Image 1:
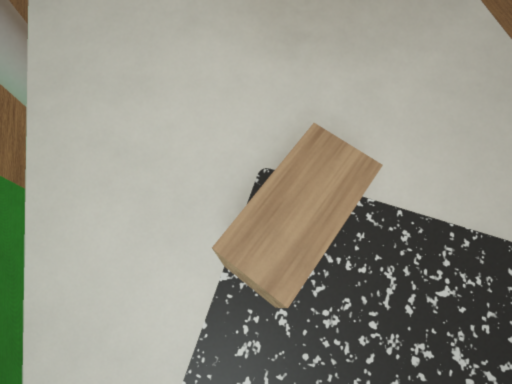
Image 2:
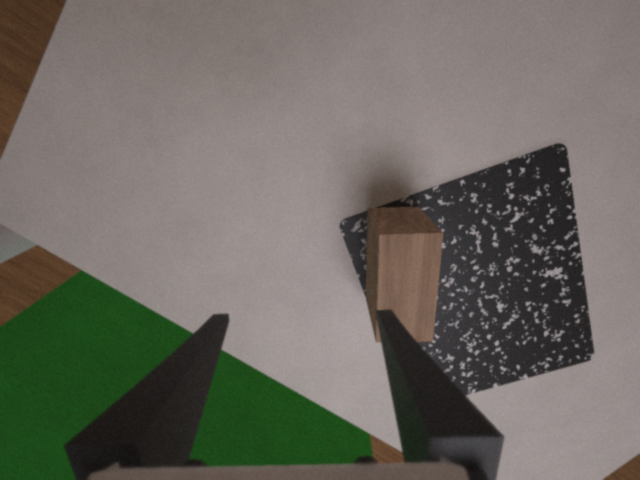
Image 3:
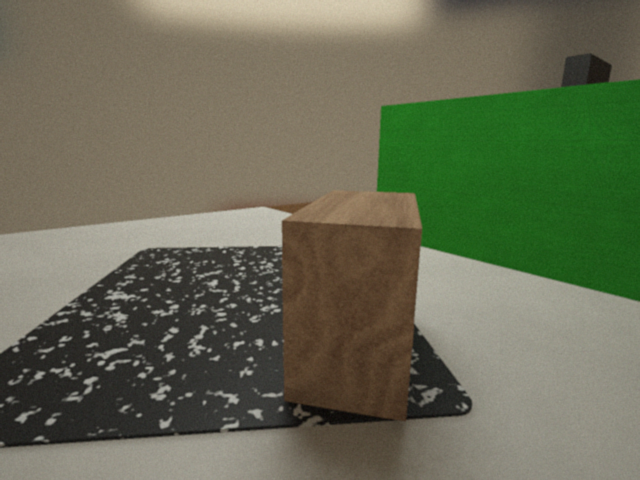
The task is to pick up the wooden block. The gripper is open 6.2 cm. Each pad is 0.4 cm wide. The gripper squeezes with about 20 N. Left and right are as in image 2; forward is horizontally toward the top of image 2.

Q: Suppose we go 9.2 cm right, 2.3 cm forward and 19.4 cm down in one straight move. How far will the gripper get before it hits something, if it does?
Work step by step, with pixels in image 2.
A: Path of the gripper's tip: (302, 315) to (414, 174)
Height above the table: 20.6 cm to 1.2 cm
Nothing is in the way.
Answer: All the way
